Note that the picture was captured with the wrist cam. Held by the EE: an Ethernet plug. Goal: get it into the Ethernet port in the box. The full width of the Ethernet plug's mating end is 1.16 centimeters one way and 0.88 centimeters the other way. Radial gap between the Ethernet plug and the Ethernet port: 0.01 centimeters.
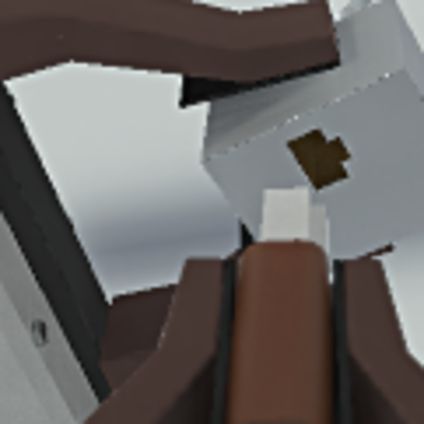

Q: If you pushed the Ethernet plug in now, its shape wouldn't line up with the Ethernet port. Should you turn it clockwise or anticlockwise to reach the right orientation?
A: Turn it anticlockwise.
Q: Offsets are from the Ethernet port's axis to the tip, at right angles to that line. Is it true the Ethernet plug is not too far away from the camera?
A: Yes
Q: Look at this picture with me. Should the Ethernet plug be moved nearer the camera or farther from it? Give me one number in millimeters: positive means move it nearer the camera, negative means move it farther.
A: -7.7 mm
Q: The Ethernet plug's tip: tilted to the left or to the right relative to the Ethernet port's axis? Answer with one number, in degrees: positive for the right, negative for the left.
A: 1
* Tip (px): (290, 218)
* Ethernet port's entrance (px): (317, 159)
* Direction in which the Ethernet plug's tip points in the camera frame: [0.01, -0.53, 0.85]
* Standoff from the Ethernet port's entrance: 28.1 mm
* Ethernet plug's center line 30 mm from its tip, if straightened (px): (289, 358)
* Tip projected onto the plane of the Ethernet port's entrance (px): (291, 123)
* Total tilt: 2°
